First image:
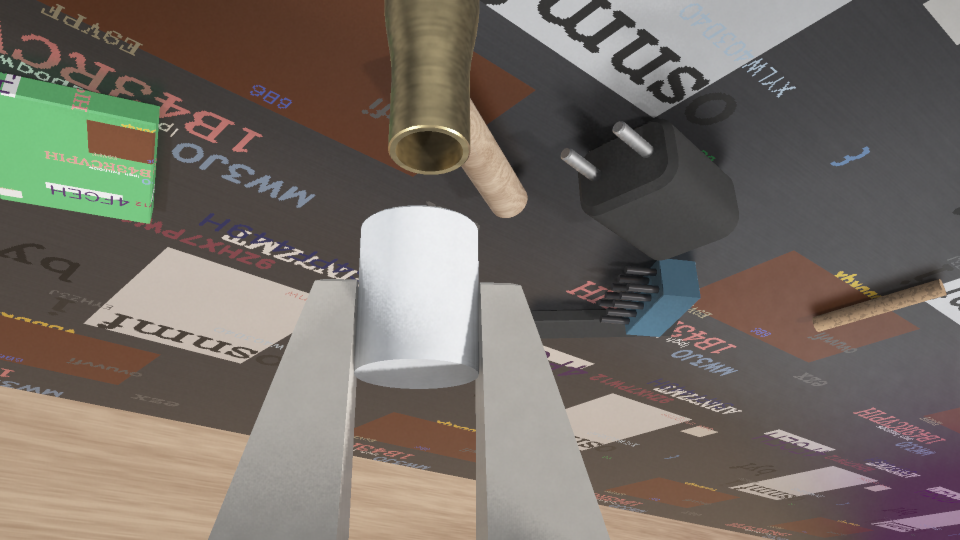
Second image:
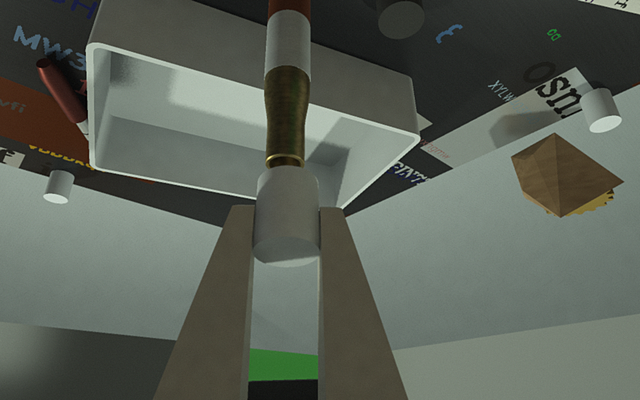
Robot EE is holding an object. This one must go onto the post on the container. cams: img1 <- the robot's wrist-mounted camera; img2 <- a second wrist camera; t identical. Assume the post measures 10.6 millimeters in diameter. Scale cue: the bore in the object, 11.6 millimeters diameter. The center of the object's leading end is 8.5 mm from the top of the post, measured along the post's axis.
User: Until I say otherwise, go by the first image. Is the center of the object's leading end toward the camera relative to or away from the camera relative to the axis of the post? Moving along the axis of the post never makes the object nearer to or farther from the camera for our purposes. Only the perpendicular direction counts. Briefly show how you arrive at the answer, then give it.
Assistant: The first image: leading end at (419, 229), post at (429, 152)
The second image: leading end at (288, 183), post at (285, 165)
Let g be the gap along the axis, d the offset away from the first image's camera, and s the offset to the right in the first image
s ≈ -1.0 mm
In the first image it looks 9.9 mm out along the axis: 0.81 g + 0.59 d = 9.9
In the second image it looks 4.5 mm out along the axis: 0.85 g - 0.53 d + 0.01 s = 4.5
Solving: g = 8.5 mm, d = 5.1 mm
Answer: Away

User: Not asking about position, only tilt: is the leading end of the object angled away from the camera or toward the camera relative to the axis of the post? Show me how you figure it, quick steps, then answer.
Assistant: Leading end at (419, 229)
10 mm back along its center line: (418, 303)
If it were straight, that would be at (418, 299)
The difference has a component of 4.1 px away from the camera
At about 3.51 px/mm, that's 4.1 / 3.51 = 1.2 mm
Its tail end leans asin(1.2 / 10) = 7° that way, so its leading end points toward the camera
Answer: Toward
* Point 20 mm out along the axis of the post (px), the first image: (426, 291)
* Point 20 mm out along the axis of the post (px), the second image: (283, 234)
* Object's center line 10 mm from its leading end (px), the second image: (287, 217)
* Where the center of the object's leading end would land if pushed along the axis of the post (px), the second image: (288, 154)
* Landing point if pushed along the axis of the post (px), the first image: (421, 174)

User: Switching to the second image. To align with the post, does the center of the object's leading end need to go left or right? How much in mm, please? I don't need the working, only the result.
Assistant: Left, 0.9 mm

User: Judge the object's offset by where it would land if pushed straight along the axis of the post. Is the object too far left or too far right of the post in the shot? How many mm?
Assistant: Right, 0.9 mm
